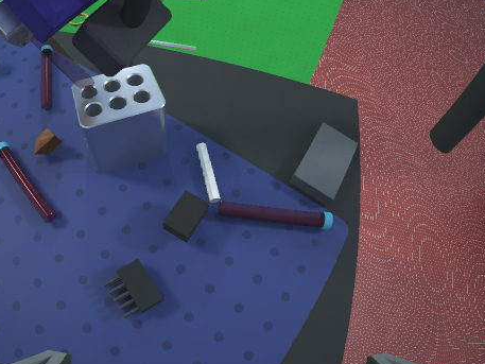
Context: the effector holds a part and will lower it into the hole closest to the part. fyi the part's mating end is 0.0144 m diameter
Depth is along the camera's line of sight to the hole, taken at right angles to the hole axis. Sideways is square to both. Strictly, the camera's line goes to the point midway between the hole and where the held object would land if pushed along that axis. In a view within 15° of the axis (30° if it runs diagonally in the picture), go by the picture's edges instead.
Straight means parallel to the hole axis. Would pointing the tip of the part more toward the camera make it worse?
No
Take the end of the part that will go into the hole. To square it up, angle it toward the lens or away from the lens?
Toward the lens
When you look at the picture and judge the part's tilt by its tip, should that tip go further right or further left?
The tip should go further left.
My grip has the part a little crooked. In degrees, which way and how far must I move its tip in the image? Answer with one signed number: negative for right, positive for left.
21°
